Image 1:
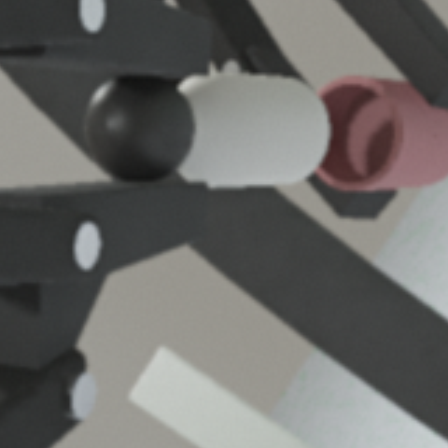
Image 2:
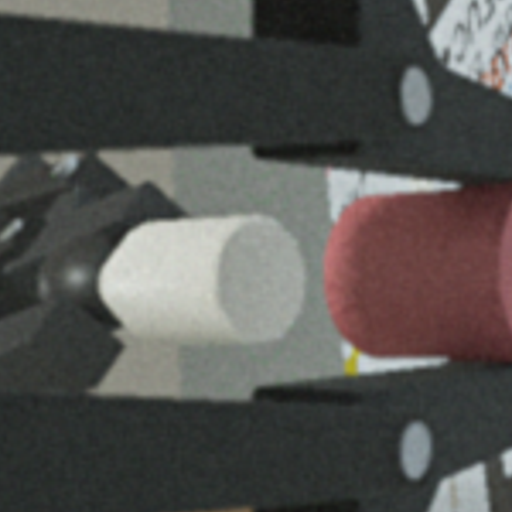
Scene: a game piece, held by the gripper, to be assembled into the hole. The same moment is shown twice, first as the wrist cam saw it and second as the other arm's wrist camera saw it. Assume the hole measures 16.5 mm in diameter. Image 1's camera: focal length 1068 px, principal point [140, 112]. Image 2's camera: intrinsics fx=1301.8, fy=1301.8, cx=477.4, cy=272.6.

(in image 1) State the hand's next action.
It's lined up and straight, so slide it straight in.
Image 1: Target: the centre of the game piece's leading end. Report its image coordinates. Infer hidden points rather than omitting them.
[285, 130]
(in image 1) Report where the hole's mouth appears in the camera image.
[349, 133]
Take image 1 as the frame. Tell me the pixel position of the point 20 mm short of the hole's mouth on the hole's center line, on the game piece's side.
[281, 131]
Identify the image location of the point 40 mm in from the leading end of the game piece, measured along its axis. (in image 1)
[104, 127]
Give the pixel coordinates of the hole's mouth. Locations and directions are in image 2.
[378, 276]
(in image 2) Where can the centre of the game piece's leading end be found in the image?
[262, 280]
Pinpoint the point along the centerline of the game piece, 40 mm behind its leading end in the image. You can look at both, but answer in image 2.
[63, 285]
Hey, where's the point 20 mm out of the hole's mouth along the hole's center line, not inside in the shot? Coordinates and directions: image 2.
[256, 279]
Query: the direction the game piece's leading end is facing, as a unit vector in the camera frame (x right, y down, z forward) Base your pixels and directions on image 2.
[0.80, -0.02, -0.59]
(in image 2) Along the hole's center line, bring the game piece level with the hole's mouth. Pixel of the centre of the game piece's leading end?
[377, 277]
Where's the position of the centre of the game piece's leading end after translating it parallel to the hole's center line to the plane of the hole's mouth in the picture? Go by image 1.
[349, 132]
